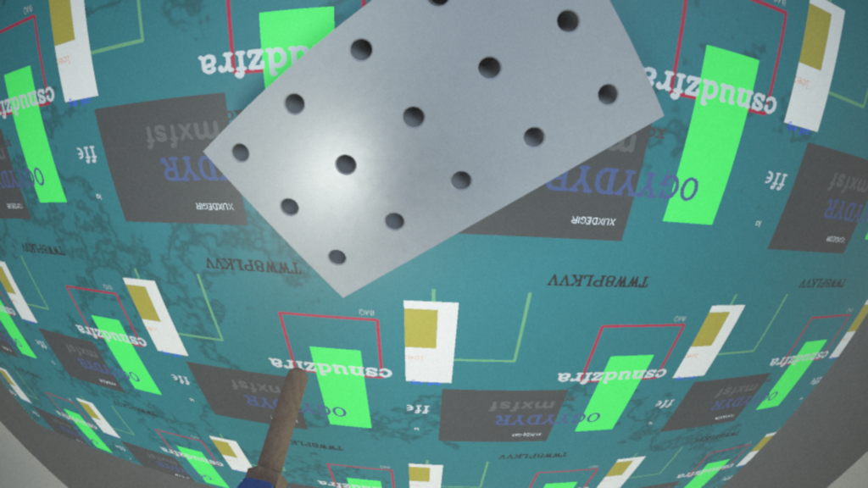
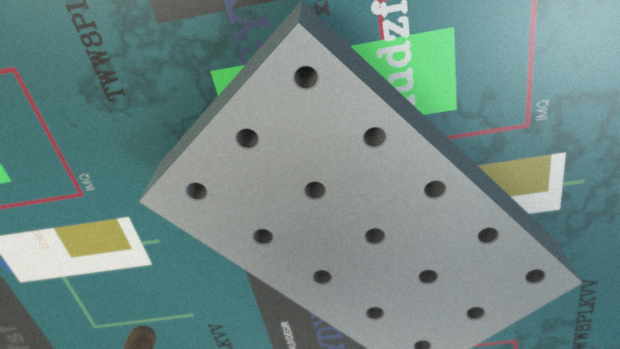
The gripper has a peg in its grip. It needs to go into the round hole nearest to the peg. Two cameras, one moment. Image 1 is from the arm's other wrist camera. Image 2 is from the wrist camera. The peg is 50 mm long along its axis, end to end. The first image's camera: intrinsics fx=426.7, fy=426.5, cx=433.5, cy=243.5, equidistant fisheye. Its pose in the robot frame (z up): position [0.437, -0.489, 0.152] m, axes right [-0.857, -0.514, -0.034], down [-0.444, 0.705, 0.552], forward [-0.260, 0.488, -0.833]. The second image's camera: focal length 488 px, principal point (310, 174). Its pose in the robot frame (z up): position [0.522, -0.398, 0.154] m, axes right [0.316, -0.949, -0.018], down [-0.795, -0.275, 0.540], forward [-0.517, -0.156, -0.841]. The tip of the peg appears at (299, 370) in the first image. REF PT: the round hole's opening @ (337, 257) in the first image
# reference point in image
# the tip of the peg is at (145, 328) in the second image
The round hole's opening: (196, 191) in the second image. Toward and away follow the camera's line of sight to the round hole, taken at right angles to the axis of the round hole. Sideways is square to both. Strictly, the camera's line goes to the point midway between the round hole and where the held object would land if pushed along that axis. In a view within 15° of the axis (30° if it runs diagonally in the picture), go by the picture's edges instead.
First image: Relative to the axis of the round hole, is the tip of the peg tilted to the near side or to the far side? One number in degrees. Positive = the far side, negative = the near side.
0
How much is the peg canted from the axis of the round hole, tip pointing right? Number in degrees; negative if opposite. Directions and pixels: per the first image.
0
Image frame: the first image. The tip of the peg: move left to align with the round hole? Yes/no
Yes
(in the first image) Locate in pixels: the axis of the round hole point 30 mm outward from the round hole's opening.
(317, 311)
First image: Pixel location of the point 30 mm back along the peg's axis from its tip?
(271, 462)
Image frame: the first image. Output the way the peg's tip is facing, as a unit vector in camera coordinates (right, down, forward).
[0.03, -0.55, 0.83]
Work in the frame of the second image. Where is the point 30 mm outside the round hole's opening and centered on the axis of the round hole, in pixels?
(172, 254)
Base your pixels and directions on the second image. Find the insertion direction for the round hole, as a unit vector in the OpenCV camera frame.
[0.02, -0.54, 0.84]
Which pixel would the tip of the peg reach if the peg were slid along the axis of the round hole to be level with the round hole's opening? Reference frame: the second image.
(196, 193)
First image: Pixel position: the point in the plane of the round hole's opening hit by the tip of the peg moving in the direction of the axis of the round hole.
(338, 258)
